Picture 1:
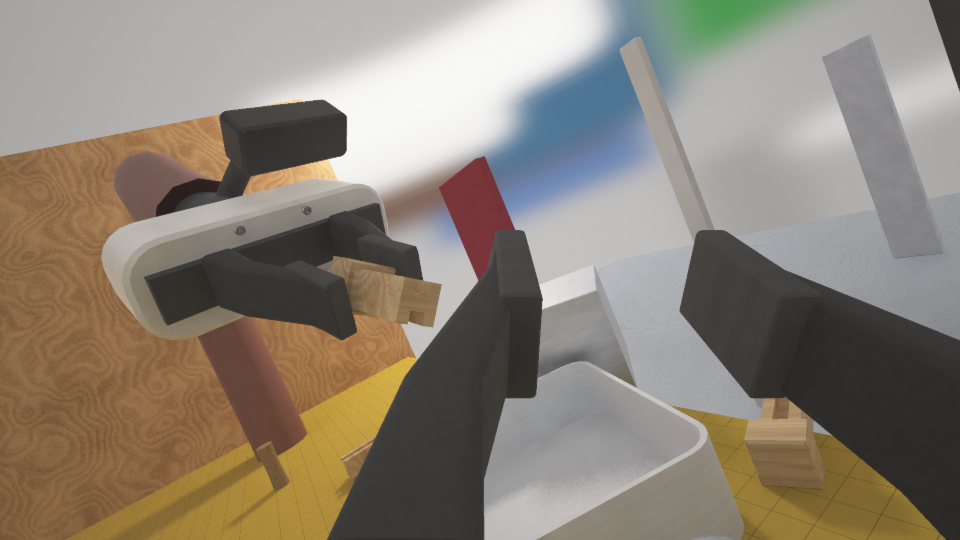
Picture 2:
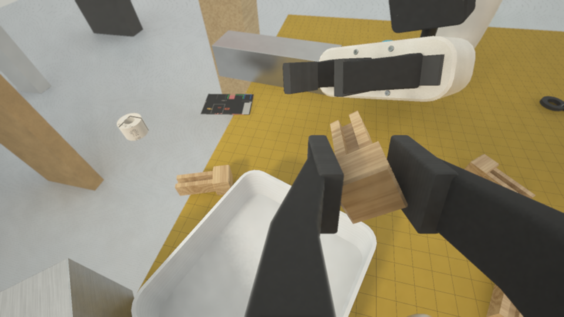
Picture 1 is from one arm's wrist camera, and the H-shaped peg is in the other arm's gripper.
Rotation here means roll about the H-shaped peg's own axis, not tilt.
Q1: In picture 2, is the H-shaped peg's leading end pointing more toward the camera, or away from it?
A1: away

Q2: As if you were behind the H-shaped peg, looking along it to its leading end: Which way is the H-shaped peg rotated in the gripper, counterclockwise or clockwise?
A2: counterclockwise

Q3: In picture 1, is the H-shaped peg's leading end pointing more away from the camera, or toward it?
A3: toward

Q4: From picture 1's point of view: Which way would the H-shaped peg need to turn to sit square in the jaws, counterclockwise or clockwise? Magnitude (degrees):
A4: 32° counterclockwise

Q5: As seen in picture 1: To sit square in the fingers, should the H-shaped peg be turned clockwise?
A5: no
